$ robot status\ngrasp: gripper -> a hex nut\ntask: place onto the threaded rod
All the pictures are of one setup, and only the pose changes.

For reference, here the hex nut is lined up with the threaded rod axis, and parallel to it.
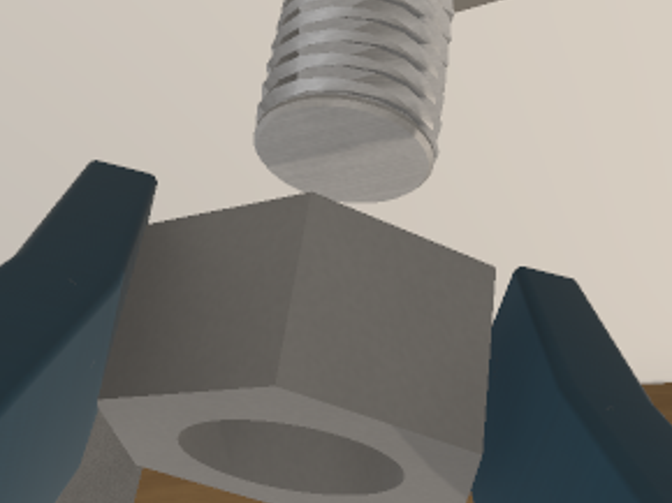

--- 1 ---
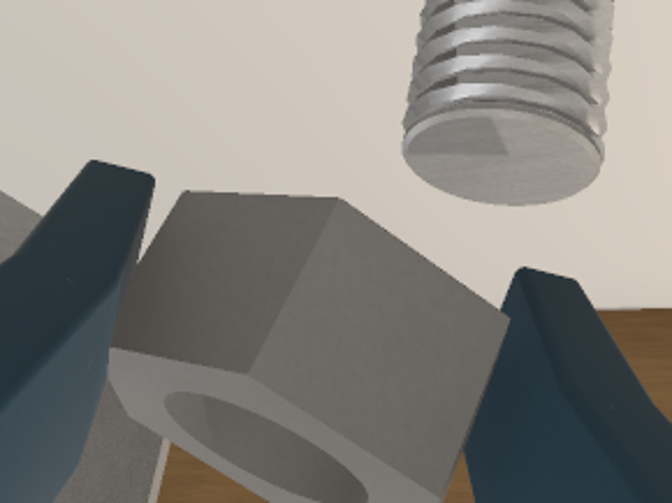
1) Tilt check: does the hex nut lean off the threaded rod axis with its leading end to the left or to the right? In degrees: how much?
right, 14°
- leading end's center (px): (341,295)

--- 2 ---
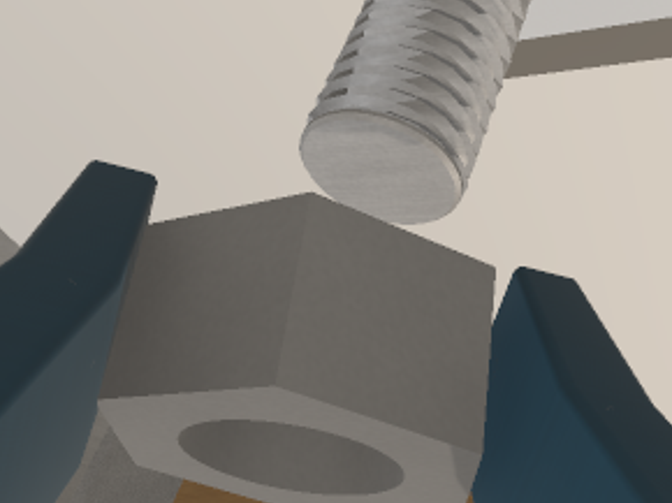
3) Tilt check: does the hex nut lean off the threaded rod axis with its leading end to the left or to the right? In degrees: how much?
left, 12°
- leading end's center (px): (319,289)

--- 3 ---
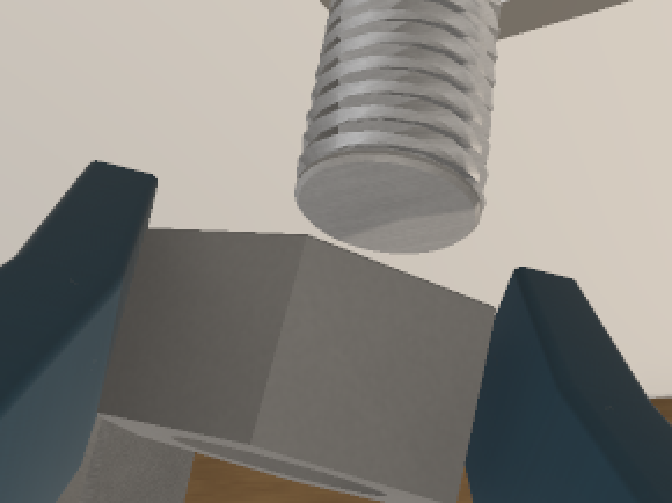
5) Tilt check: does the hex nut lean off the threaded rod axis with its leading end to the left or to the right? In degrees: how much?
right, 5°
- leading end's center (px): (324,292)

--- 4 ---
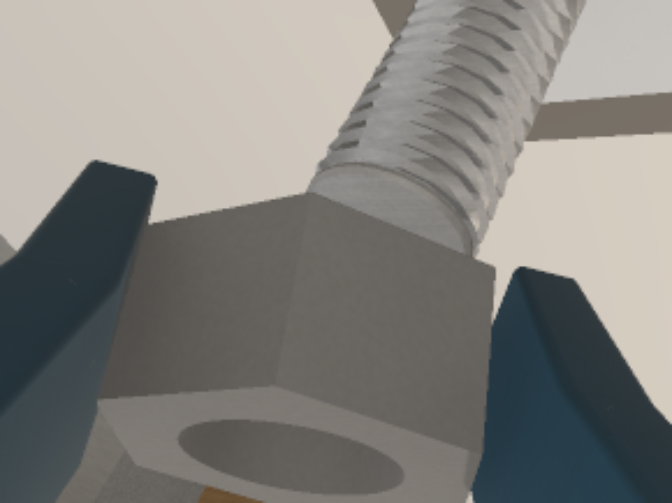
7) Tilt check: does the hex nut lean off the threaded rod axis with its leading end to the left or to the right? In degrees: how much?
left, 17°
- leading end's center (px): (319,289)

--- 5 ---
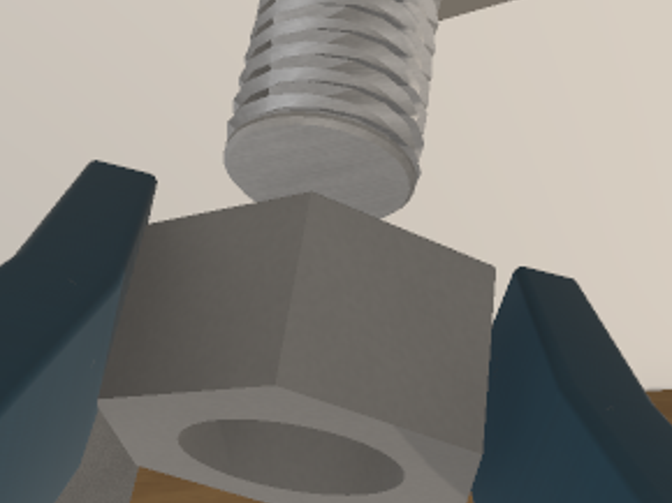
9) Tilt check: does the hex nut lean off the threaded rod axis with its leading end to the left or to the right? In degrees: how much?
0°
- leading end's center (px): (319,289)

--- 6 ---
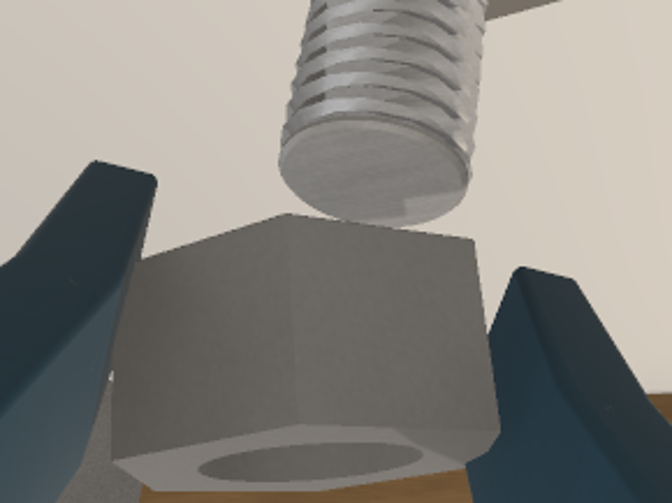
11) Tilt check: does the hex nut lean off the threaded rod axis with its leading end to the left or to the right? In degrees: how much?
left, 13°
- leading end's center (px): (299,285)
